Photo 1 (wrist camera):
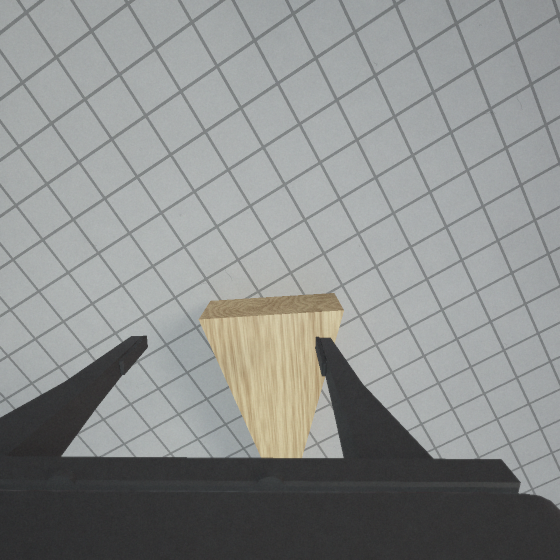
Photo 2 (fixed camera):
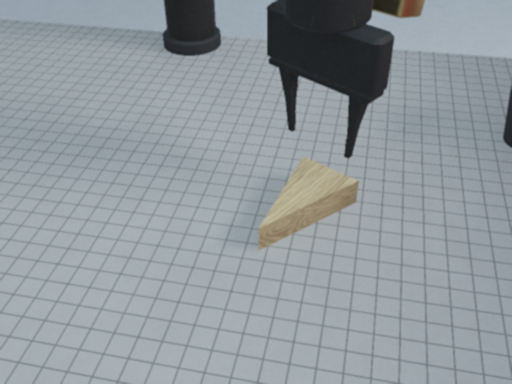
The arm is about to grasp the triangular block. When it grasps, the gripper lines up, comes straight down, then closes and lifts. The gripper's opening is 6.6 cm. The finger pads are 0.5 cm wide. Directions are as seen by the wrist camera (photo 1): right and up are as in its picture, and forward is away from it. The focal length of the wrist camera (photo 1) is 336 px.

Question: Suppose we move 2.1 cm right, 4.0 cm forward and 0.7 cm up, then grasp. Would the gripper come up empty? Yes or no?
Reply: Yes

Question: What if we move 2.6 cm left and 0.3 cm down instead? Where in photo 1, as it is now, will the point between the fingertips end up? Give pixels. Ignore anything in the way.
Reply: (164, 349)

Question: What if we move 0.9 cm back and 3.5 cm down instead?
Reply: (228, 440)

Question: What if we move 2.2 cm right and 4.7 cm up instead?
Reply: (286, 222)

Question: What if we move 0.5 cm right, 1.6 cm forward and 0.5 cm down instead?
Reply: (248, 346)

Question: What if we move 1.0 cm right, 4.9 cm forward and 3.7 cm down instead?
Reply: (263, 393)

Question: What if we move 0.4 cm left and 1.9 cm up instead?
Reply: (220, 293)

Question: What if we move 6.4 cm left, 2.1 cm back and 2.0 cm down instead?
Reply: (30, 414)
